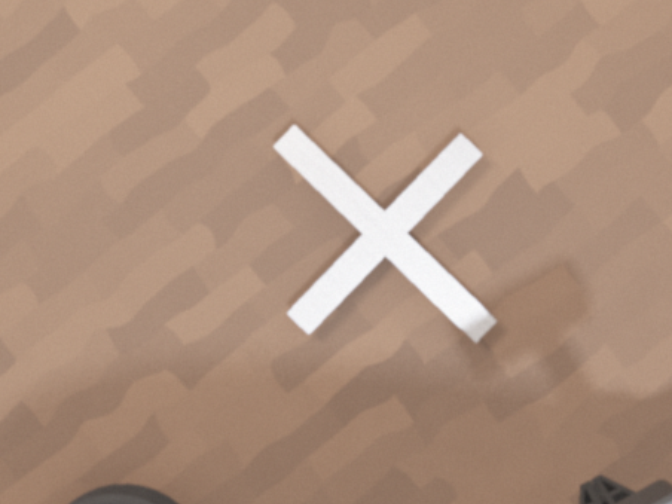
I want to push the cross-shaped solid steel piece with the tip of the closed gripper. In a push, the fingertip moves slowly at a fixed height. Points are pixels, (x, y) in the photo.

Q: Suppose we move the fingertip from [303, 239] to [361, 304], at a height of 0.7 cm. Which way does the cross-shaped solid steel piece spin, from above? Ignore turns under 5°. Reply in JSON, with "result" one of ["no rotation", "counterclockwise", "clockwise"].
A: {"result": "counterclockwise"}
